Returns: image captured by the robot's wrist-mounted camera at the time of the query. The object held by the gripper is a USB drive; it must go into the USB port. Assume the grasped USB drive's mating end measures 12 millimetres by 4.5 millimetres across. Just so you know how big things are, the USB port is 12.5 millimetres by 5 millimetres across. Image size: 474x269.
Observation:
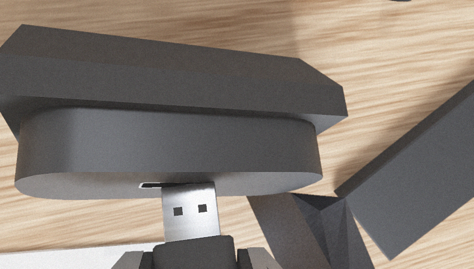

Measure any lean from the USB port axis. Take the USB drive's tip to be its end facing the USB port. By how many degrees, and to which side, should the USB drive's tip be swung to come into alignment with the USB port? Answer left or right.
3 degrees, right
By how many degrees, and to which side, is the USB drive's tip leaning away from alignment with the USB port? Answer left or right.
3 degrees, left
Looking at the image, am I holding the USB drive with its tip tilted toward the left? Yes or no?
Yes
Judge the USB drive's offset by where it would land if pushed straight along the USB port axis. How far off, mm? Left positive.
-3.9 mm
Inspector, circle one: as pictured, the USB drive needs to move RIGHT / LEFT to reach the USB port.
Left
